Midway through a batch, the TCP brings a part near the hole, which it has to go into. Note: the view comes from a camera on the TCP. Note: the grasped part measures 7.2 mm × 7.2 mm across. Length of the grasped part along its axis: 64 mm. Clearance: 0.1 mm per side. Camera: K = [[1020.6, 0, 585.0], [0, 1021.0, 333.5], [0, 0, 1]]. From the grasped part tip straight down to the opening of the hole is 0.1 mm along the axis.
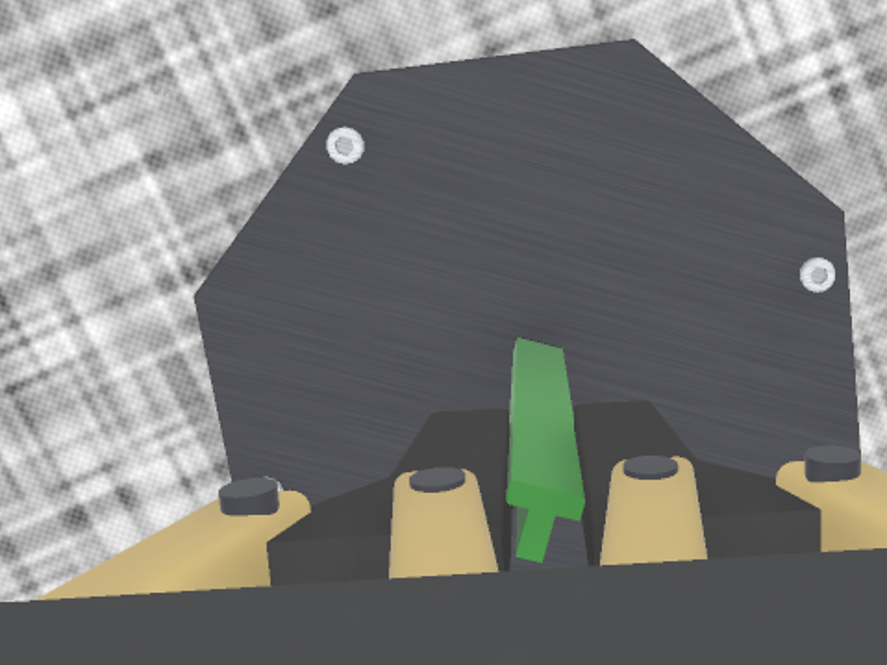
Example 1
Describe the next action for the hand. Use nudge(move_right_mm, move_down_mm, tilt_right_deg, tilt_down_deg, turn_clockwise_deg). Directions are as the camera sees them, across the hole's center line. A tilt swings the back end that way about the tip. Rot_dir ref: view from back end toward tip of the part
nudge(0.0, 0.0, 0, 0, 0)
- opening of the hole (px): (534, 364)
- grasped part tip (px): (533, 365)
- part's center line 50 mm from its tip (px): (537, 474)
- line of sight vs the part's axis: 13°
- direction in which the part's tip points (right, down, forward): [-0.06, -0.20, 0.98]
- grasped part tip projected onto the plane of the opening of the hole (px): (533, 364)
